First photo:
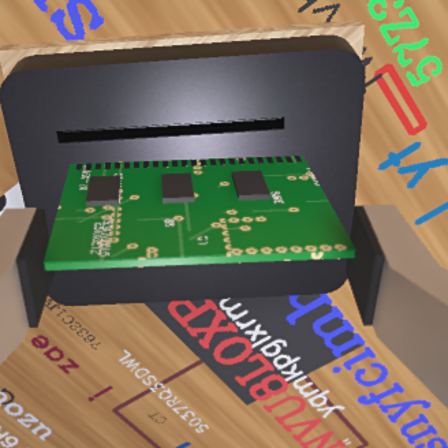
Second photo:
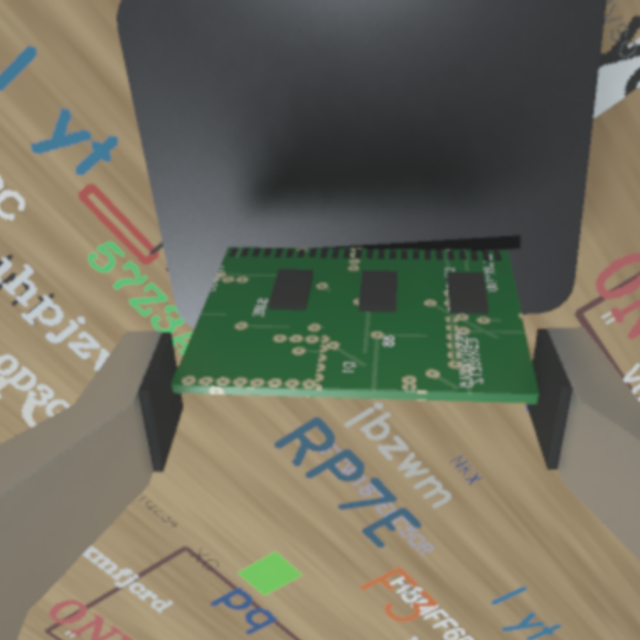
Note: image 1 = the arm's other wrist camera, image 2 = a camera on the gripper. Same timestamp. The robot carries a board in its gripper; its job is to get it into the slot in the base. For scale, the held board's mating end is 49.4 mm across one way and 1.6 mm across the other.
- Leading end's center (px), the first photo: (187, 162)
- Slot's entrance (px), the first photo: (169, 130)
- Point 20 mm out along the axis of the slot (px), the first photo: (166, 170)
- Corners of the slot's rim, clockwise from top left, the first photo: (56, 132), (284, 117), (284, 128), (58, 142)
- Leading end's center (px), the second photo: (366, 252)
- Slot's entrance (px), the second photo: (386, 250)
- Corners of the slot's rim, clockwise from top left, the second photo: (253, 252), (520, 235), (520, 248), (255, 264)
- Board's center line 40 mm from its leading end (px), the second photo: (352, 386)
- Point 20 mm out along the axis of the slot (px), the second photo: (390, 298)
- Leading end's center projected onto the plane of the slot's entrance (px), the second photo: (365, 232)
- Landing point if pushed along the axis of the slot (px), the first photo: (187, 145)

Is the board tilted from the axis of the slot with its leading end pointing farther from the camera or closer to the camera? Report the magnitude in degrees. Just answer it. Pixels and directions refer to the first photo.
Farther, 4°

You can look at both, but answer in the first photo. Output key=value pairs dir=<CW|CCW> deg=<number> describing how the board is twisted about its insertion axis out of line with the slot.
dir=CW deg=3

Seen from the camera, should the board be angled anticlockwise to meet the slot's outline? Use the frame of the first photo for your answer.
Yes

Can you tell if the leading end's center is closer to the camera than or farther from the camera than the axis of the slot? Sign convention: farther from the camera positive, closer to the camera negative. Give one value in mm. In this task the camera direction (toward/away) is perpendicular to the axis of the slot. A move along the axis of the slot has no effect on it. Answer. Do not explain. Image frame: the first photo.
3.3

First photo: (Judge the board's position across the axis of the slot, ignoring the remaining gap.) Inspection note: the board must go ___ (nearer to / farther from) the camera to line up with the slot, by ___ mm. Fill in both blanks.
Nearer to, 3.3 mm

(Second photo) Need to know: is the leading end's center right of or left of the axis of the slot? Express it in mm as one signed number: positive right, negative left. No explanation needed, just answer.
-3.6

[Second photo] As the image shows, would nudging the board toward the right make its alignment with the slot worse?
No
